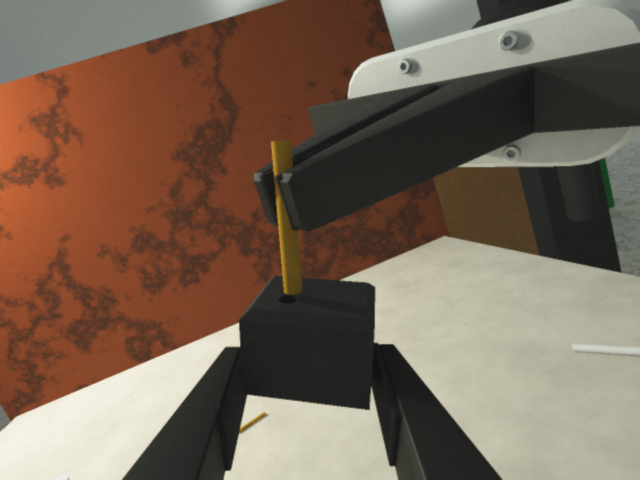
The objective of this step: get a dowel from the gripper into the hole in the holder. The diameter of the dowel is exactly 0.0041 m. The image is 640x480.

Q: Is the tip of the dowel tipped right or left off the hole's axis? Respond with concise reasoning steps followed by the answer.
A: Tip at (293, 291)
30 mm back along its center line: (282, 152)
If it were straight, that would be at (292, 152)
The difference has a component of 10.2 px left
At about 4.99 px/mm, that's 10.2 / 4.99 = 2.0 mm
Its back end leans asin(2.0 / 30) = 4° that way, so its tip points right
=> Right
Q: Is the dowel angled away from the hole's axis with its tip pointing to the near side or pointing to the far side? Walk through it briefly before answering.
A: If it were straight, the dowel would be seen about 66° from end-on
It's seen about 69° from end-on
Its back end leans 69 - 66 = 3° to the far side, so its tip points to the near side
=> Near side
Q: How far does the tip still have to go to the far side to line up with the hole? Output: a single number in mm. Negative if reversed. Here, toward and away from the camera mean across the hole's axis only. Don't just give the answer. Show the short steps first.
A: Tip at (293, 291), hole at (288, 299)
Gap along the axis ≈ 1.4 mm
Pushed straight in, it lands at (293, 297)
Its miss has a component of 2.1 px to the far side
Scale that way ≈ 1.96 px/mm
Offset = 2.1 / 1.96 = 1.1 mm
=> -1.1
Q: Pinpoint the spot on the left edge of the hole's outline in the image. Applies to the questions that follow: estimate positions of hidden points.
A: (278, 299)
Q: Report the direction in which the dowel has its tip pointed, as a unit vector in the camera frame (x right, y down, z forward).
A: [0.06, 0.97, 0.22]
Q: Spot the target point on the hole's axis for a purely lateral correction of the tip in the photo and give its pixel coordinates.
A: (288, 293)
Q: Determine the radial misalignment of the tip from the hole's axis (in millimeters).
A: 1.6 mm
